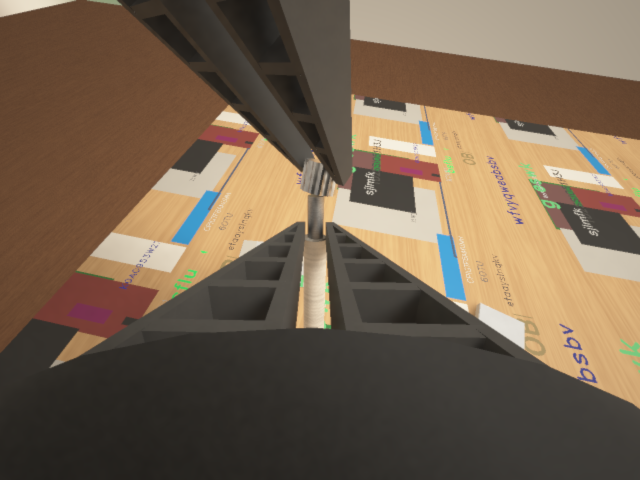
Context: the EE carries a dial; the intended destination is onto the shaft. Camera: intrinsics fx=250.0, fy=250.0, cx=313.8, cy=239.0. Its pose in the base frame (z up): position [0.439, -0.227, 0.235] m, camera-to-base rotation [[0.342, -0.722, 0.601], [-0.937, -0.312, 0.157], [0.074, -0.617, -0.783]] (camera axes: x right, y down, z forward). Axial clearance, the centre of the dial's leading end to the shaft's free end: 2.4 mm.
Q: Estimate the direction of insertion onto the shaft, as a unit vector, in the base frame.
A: [-0.46, -0.22, -0.86]
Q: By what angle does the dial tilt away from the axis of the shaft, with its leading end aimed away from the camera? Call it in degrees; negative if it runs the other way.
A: 1
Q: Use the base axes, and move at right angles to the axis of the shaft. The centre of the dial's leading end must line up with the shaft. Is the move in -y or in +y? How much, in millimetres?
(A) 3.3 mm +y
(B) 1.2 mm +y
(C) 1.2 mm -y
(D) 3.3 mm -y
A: B
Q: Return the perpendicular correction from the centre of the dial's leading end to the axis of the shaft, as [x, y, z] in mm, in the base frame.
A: [0.9, 1.2, -0.8]
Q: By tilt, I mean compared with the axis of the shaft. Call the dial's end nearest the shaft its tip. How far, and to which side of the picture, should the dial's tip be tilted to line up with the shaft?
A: 10° to the right
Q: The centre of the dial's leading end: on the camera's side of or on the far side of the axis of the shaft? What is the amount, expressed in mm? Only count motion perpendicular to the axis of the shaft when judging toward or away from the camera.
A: Can't tell exactly from this view: somewhere between 10.0 mm to the camera's side and 1.0 mm to the far side. A closer look or another angle would help.
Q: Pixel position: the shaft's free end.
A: (316, 195)
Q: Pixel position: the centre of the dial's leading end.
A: (317, 191)
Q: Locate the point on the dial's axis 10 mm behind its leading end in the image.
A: (321, 171)
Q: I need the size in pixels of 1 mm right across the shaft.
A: 1.9
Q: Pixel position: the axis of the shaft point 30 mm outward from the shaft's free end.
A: (317, 132)
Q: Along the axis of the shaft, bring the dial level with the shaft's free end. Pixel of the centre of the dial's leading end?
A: (317, 196)
